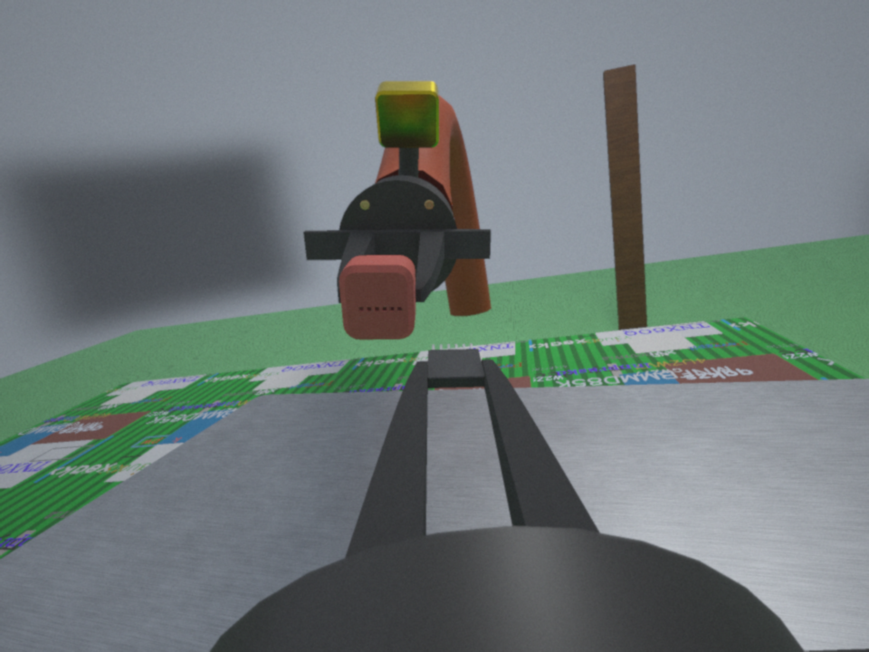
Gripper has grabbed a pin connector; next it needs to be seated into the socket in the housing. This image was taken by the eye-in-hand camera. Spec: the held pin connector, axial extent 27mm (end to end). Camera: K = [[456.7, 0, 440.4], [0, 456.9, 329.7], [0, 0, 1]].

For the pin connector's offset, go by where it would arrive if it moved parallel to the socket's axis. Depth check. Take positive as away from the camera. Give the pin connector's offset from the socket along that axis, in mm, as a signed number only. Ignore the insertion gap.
+10.0

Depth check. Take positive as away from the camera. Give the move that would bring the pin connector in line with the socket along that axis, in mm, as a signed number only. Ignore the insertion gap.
-10.0

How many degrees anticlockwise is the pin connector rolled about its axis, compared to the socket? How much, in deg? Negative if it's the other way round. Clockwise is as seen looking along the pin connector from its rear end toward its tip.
+1

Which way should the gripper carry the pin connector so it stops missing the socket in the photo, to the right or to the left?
It should carry it to the left.

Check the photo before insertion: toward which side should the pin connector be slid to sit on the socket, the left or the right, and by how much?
The left, 24.9 mm

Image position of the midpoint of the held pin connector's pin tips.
(452, 345)

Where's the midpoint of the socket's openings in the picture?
(380, 309)

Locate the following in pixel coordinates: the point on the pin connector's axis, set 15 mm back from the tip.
(454, 364)

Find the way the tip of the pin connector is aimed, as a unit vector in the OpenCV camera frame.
[-0.02, -0.37, 0.93]

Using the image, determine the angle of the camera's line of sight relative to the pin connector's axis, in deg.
24°

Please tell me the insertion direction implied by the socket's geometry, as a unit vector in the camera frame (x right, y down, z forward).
[-0.02, -0.37, 0.93]

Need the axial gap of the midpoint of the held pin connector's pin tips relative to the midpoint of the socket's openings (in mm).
2.0 mm

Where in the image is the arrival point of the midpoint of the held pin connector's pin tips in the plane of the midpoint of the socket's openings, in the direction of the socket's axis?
(452, 342)
